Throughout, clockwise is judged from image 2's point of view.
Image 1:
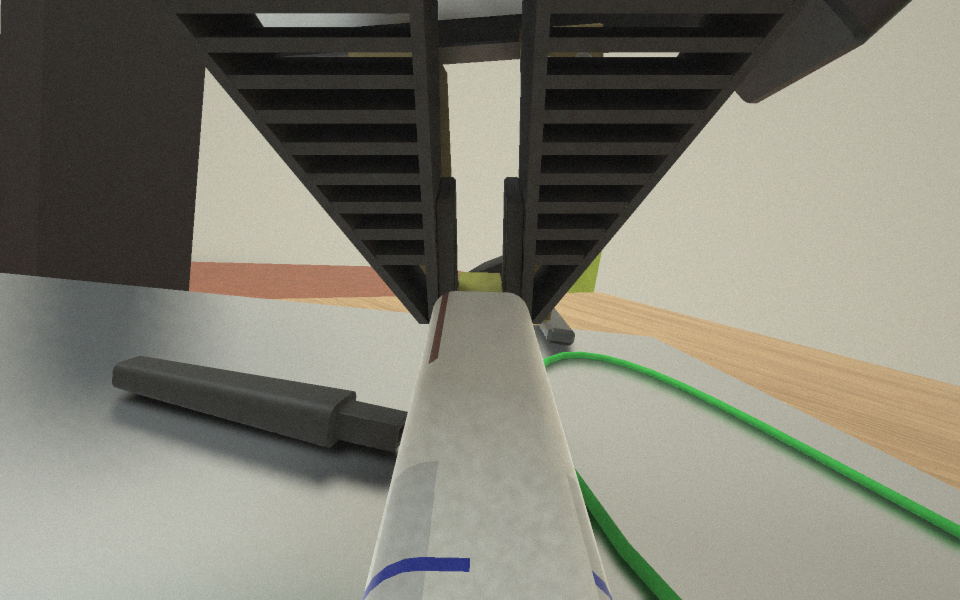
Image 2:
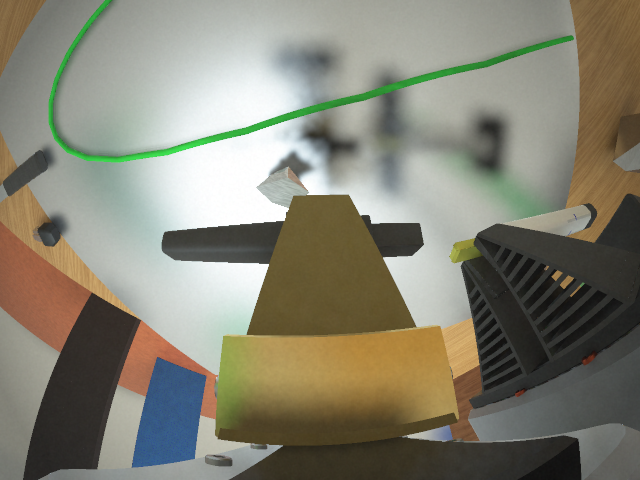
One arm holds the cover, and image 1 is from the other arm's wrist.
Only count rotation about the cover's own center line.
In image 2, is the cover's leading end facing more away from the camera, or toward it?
Away
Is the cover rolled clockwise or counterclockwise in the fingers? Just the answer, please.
Clockwise
